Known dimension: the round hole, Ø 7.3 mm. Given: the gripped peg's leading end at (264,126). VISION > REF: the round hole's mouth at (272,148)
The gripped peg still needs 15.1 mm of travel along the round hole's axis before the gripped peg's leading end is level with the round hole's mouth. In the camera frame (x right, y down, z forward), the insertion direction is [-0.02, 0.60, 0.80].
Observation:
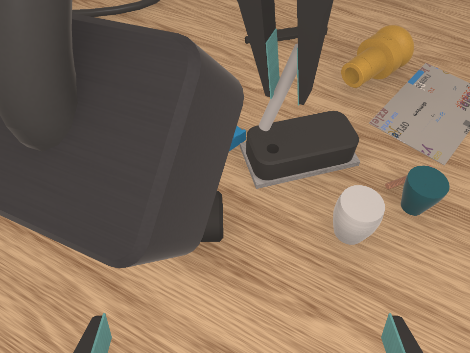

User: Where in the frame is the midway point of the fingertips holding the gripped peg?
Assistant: (288,95)

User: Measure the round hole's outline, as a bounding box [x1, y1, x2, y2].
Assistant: [266, 143, 279, 153]

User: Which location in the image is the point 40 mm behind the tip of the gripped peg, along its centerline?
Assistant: (290,70)

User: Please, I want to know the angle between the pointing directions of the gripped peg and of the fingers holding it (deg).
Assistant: 22 degrees

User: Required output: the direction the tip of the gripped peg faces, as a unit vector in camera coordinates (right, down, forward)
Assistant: [-0.26, 0.57, 0.78]

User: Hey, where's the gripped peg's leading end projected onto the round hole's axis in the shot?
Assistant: (275,130)

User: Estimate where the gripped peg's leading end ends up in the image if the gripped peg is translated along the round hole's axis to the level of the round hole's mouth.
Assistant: (262,144)

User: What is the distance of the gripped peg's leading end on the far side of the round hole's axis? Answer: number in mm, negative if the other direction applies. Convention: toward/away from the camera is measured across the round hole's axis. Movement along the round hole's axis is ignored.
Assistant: 2

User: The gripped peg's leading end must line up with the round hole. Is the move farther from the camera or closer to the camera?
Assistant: Closer
